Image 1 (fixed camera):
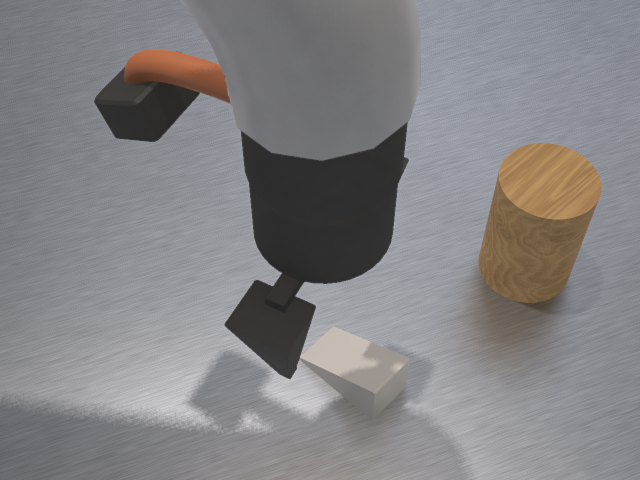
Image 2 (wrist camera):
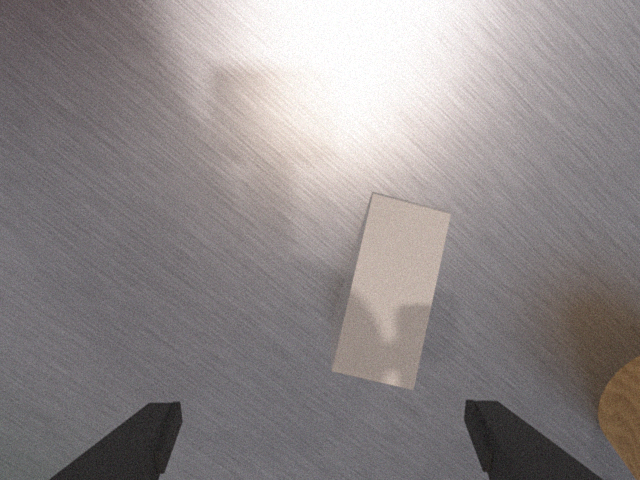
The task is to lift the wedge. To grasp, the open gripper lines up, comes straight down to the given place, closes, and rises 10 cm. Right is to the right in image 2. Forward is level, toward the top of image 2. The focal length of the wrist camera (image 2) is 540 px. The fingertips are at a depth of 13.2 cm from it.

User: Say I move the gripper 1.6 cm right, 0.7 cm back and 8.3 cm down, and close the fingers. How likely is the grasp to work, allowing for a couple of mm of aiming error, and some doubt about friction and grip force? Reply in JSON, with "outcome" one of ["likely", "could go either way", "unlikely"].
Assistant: {"outcome": "could go either way"}

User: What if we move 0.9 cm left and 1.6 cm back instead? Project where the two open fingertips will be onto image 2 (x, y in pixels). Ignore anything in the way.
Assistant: [151, 463] and [421, 462]

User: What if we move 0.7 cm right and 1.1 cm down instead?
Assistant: [219, 383] and [481, 382]

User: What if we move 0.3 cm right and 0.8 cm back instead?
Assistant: [195, 436] and [472, 435]

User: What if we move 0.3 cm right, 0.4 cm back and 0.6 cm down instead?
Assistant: [201, 408] and [468, 406]

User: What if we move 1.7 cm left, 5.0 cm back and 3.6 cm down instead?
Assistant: [170, 462] and [373, 461]

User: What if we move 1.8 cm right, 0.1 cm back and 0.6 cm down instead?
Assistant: [257, 397] and [527, 396]
